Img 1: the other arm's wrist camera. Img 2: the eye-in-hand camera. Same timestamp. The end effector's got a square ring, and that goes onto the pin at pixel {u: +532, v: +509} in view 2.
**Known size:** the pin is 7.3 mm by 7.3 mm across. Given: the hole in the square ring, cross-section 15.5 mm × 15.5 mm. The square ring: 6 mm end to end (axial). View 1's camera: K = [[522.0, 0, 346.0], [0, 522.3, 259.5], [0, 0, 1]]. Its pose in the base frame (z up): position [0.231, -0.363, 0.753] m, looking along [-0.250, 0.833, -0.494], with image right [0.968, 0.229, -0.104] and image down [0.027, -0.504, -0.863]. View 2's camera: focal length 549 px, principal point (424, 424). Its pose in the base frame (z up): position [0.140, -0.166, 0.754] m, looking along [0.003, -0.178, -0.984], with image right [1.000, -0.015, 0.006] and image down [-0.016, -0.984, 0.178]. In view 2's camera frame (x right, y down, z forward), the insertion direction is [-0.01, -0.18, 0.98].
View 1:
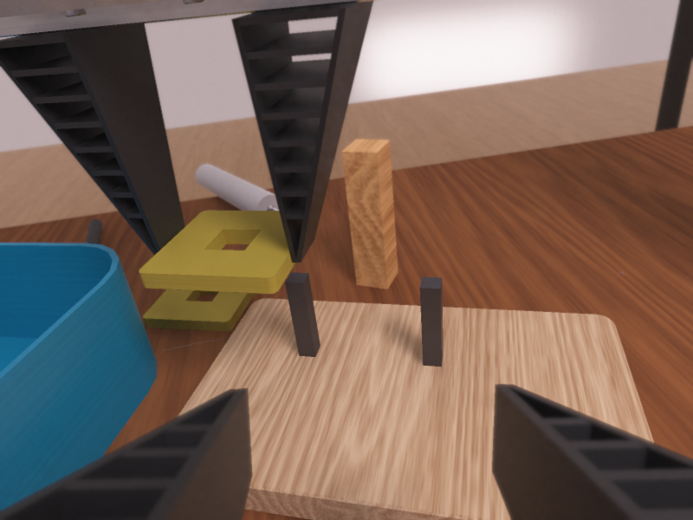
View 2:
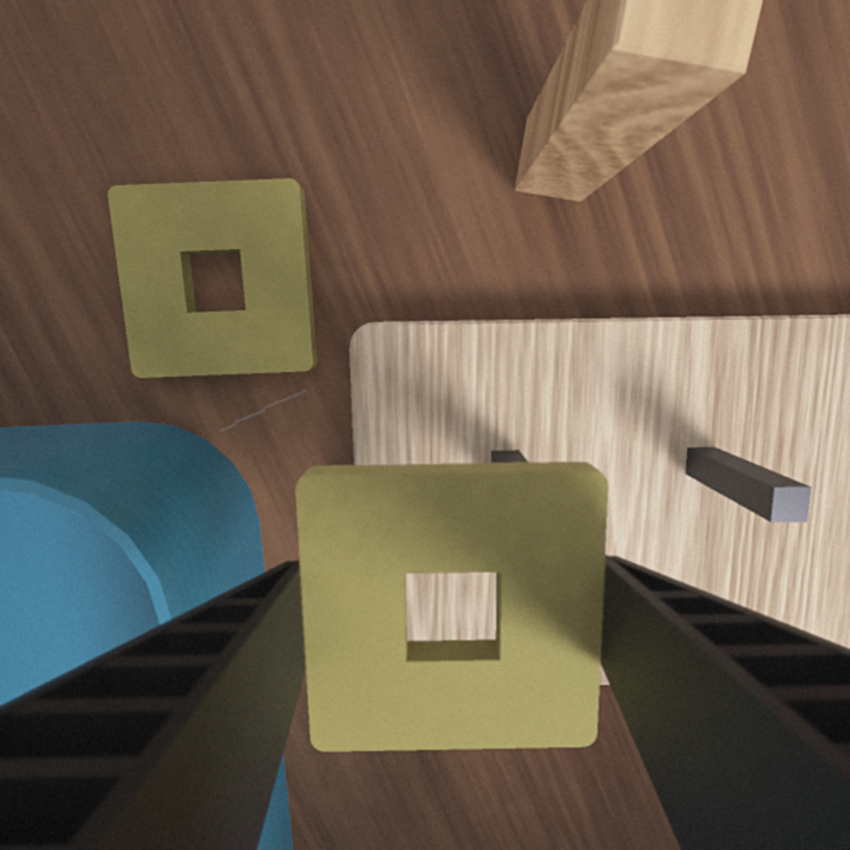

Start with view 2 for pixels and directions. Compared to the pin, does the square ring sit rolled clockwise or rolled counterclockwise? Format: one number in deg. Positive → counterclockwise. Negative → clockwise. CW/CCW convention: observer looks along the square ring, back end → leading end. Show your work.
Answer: Across its leading end, its midline runs from (310, 601) to (591, 596)
Matched to the pin, that would run from (310, 601) to (591, 596)
So it's rolled about 0°
=> 0
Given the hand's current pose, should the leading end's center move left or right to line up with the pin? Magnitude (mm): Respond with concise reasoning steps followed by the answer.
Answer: Leading end at (451, 599), pin at (532, 509)
Gap along the axis ≈ 15.9 mm
Pushed straight on, it lands at (446, 560)
Its miss has a component of 97.3 px left
Scale that way ≈ 4.99 px/mm
Offset = 97.3 / 4.99 = 19.5 mm
=> Right, 19.5 mm
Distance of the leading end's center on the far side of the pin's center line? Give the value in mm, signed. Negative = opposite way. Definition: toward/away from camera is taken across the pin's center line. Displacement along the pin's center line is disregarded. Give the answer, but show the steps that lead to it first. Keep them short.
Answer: View 2: leading end at (451, 599), pin at (532, 509)
View 1: leading end at (236, 254), pin at (296, 277)
Let g be the gap along the axis, d the offset away from view 2's camera, and s the offset to the right in view 2
s ≈ -19.5 mm
In view 2 it looks 6.3 mm out along the axis: 0.37 g + 0.9 d + 0.21 s = 6.3
In view 1 it looks 12.2 mm out along the axis: 0.86 g - 0.51 d - 0.05 s = 12.2
Solving: g = 16.0 mm, d = 5.0 mm
=> 5.0
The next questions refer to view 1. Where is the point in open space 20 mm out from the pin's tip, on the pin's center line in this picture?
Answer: (288, 231)
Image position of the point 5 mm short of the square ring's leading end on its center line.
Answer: (233, 242)
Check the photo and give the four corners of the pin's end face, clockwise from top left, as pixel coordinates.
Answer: (290, 272), (308, 273), (303, 283), (284, 282)
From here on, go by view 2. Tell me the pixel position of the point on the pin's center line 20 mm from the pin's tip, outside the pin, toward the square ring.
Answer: (556, 549)
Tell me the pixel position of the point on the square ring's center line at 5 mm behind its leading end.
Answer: (452, 614)
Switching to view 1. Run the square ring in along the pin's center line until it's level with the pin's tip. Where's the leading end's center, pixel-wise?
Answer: (245, 291)
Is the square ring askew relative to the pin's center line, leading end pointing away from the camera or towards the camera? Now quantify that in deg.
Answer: 0 degrees
